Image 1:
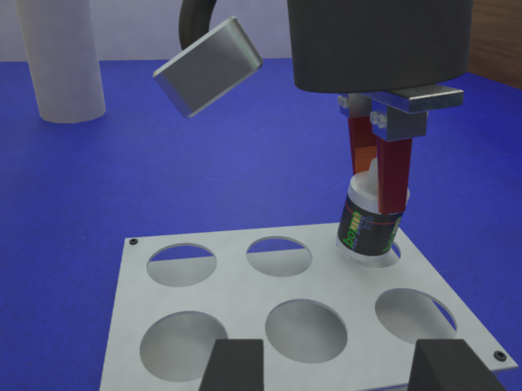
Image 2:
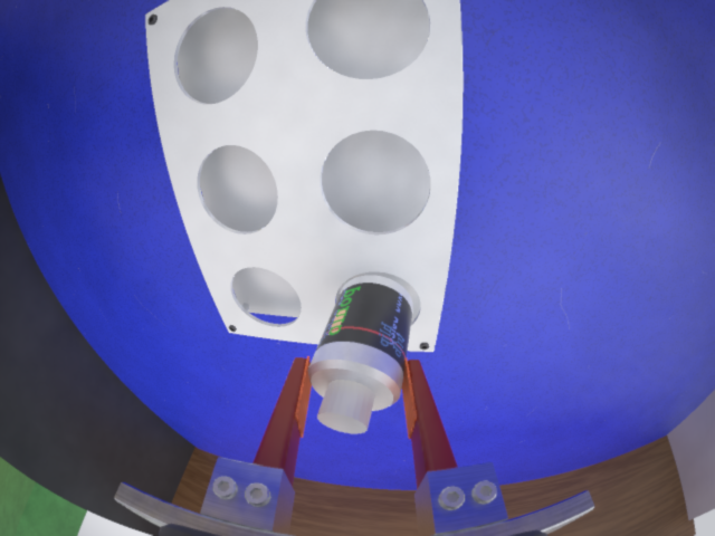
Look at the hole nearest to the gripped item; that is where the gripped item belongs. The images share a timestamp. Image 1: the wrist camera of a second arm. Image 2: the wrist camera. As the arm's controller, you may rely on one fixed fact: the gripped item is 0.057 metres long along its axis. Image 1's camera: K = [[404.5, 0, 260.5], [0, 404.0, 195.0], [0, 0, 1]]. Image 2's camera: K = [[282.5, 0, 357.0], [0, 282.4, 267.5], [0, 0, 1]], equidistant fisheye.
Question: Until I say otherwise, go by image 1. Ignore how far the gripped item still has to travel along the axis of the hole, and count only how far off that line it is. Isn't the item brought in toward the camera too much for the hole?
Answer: Yes
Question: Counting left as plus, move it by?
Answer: -4 mm
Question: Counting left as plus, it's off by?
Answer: 4 mm
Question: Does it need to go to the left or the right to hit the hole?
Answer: right
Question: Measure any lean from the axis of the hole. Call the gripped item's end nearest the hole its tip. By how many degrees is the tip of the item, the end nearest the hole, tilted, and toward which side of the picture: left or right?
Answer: 4° to the left
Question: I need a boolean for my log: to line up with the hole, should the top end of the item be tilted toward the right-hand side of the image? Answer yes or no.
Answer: no
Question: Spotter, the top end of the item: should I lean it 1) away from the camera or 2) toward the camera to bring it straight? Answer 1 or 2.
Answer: 1
